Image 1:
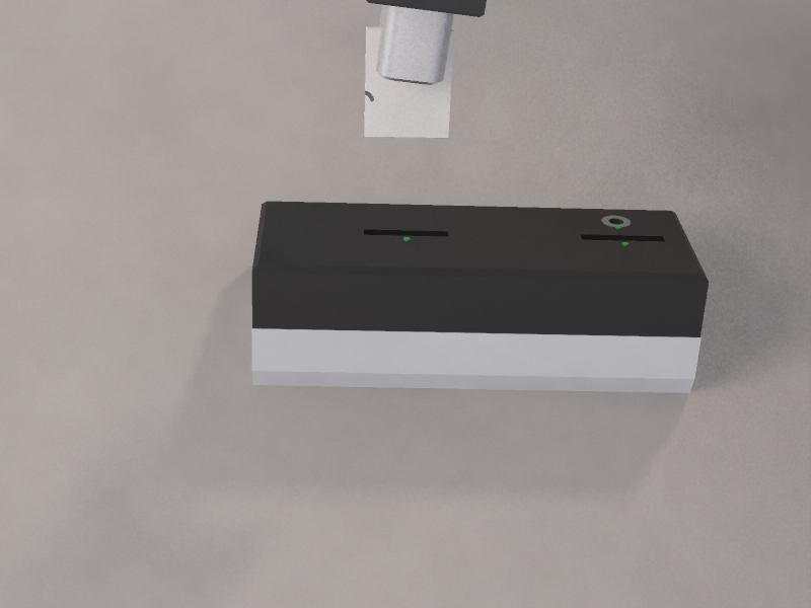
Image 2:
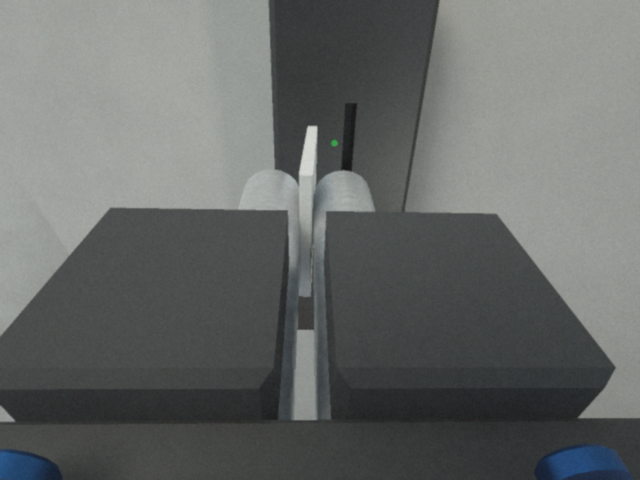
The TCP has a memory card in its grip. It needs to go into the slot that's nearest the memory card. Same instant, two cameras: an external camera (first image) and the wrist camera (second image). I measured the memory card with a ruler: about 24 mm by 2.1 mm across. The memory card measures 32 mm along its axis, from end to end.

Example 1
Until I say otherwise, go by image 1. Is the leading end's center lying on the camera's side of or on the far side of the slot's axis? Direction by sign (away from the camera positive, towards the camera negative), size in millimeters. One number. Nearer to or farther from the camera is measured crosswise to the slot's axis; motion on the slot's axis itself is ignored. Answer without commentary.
-13

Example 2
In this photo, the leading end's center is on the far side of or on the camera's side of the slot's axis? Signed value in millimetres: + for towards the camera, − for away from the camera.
+13

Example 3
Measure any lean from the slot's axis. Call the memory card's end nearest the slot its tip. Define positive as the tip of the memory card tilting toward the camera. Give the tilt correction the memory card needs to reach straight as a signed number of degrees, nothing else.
2

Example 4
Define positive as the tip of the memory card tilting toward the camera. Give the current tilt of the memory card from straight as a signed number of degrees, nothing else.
-2

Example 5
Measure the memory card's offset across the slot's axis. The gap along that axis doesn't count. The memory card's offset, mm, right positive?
-1 mm

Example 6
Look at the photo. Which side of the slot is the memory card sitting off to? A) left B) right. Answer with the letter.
A
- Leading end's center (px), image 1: (406, 136)
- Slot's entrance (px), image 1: (406, 233)
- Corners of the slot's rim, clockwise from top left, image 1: (364, 229), (447, 231), (448, 236), (364, 234)
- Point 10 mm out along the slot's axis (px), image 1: (407, 203)
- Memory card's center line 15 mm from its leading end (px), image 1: (407, 86)
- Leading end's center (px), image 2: (311, 176)
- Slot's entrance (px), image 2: (348, 143)
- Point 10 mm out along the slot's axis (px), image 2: (351, 152)
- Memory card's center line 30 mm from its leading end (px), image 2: (305, 235)
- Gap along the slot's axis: 36 mm
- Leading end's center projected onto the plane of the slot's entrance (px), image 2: (311, 137)
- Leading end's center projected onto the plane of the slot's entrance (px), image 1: (401, 250)
